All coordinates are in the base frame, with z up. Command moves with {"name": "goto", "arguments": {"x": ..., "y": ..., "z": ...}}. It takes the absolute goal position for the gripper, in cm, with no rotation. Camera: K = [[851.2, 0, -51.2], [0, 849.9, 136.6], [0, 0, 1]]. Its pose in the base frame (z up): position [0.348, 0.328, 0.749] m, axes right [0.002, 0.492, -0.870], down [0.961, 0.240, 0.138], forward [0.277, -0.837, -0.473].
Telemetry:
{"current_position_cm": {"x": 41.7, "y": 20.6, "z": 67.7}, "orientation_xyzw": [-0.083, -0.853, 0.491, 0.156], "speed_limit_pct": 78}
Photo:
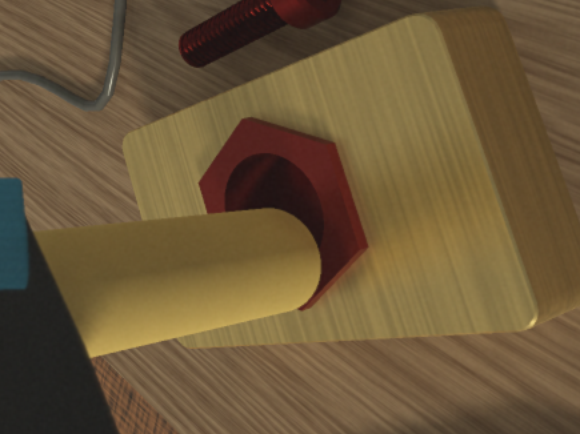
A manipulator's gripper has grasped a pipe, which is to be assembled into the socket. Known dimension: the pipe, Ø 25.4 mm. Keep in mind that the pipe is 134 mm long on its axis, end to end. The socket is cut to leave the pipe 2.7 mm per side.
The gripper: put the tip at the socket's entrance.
{"name": "goto", "arguments": {"x": 40.8, "y": 19.9, "z": 67.0}}
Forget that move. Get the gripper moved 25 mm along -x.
{"name": "goto", "arguments": {"x": 39.2, "y": 20.6, "z": 67.7}}
